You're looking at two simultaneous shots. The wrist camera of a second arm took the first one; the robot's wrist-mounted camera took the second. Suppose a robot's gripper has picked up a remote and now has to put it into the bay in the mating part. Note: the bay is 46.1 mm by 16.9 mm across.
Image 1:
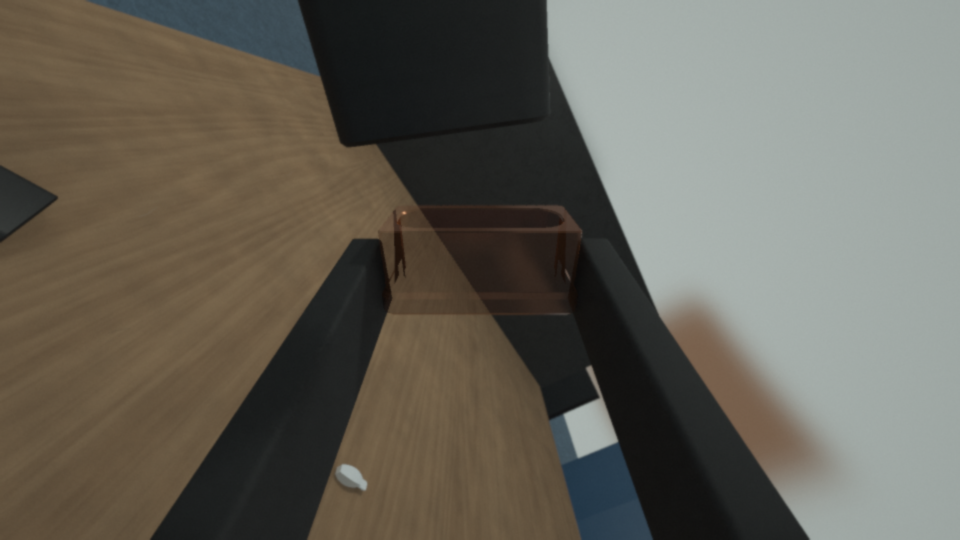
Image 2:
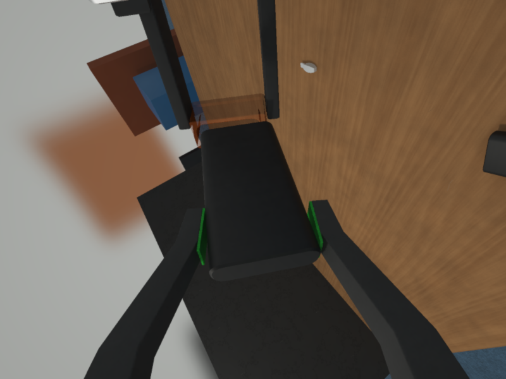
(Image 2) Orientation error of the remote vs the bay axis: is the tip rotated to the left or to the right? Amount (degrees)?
Left, 7°

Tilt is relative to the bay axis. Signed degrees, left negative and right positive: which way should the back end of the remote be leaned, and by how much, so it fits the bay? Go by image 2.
-7°

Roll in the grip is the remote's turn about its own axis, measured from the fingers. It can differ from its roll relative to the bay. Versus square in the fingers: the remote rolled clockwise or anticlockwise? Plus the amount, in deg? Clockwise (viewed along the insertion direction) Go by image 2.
0°

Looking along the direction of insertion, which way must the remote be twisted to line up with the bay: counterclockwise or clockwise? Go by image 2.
counterclockwise

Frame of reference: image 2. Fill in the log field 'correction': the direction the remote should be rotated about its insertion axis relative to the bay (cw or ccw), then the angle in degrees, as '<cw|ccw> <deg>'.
ccw 3

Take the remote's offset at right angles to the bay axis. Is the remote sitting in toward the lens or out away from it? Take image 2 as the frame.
in
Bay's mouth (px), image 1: [480, 217]
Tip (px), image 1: [444, 132]
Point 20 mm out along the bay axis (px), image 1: [480, 142]
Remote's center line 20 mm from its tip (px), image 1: [426, 17]
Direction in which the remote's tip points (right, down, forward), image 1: [0.13, 0.89, 0.44]
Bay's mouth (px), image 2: [229, 132]
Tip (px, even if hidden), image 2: [237, 134]
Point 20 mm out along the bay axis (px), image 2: [229, 150]
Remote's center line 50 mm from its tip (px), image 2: [251, 198]
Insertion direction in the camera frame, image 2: [-0.05, -0.76, 0.65]
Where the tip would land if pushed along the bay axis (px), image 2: [237, 113]
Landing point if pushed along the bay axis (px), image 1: [449, 235]
